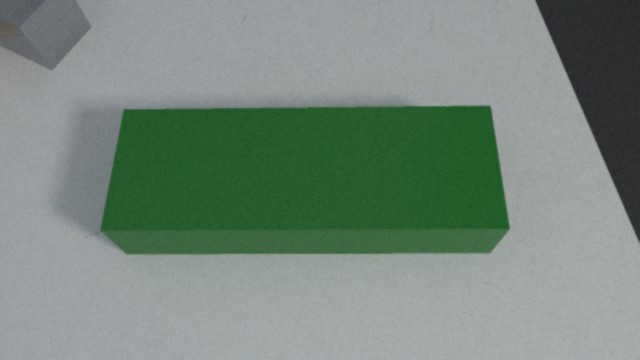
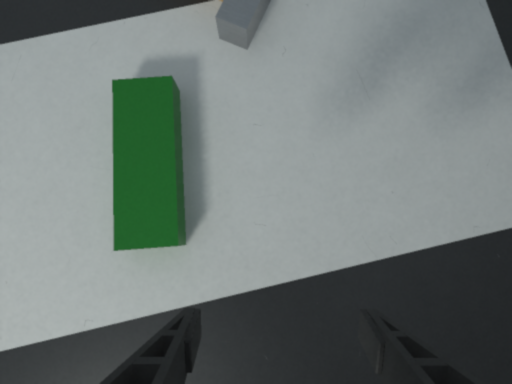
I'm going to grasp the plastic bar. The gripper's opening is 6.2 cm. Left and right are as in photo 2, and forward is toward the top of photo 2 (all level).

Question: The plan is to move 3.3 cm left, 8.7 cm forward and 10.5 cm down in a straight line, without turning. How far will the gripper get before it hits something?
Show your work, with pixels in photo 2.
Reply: Path of the gripper's tip: (279, 322) to (225, 166)
Height above the table: 10.5 cm to -0.1 cm
After 11.1 cm, a finger hits the plastic bar at (176, 195).
Answer: About 11.1 cm
